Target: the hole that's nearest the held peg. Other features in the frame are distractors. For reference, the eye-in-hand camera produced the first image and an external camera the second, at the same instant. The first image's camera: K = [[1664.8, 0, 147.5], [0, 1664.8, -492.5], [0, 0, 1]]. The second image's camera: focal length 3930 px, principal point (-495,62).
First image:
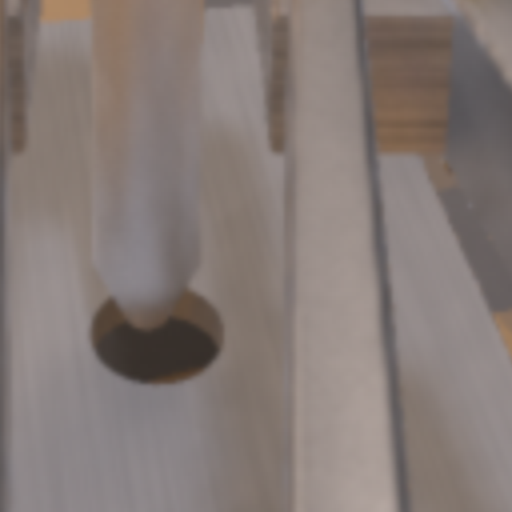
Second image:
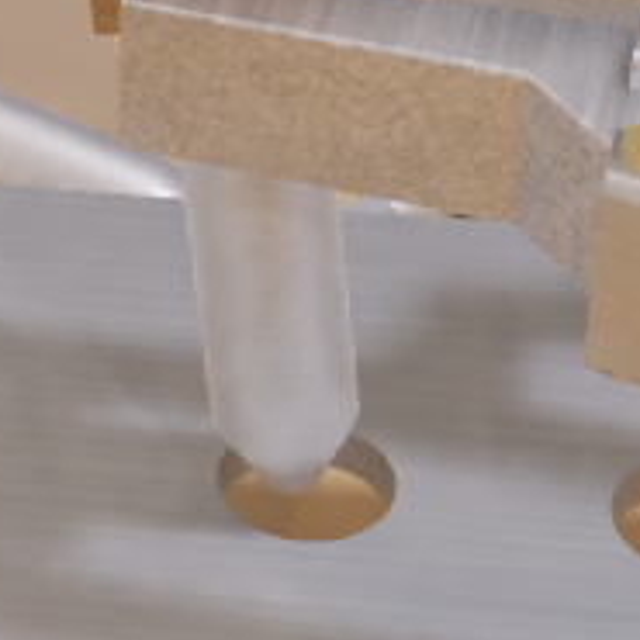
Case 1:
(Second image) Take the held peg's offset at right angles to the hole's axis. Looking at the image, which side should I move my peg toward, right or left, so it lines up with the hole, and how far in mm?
Right, 1 mm

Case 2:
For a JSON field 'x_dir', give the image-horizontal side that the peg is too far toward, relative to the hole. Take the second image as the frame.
left

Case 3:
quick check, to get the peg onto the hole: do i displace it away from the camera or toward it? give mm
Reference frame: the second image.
away from the camera, 1 mm

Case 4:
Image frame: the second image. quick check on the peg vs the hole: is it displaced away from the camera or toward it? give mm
toward the camera, 1 mm

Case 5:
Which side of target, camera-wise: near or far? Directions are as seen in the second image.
Near.

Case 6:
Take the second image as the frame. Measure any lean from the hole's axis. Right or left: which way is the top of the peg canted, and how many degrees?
Left, 7 degrees
